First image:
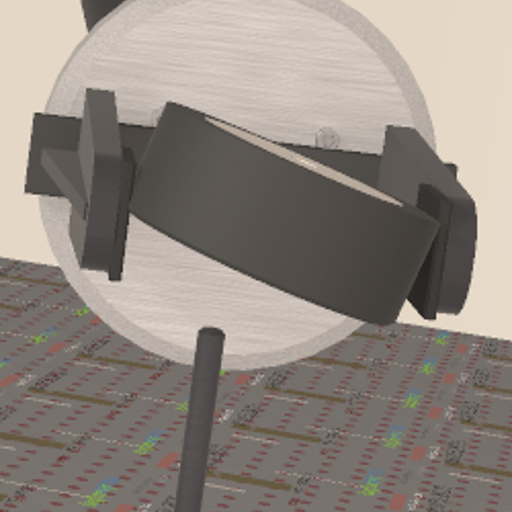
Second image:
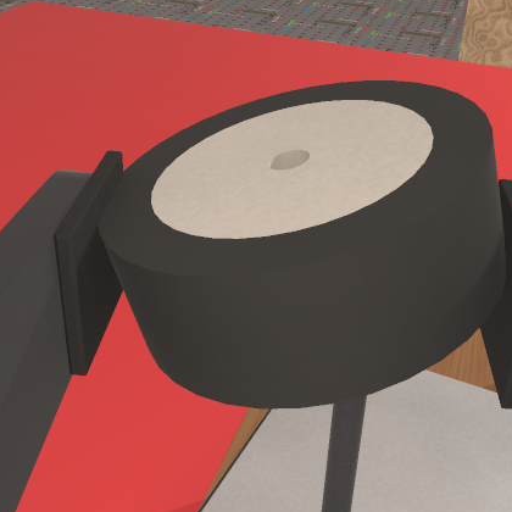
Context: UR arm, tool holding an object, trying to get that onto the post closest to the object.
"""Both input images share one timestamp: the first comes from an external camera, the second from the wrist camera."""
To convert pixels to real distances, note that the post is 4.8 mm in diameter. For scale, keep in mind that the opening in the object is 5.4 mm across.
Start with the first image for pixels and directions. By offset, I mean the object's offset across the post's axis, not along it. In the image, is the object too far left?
No

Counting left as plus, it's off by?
-6.0 mm

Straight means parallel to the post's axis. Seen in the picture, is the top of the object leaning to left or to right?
right

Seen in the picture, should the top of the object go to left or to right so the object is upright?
left

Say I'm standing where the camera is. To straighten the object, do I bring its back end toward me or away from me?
Toward

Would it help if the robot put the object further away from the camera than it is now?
Yes

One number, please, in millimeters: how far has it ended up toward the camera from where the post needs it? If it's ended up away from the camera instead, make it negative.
+3.0 mm
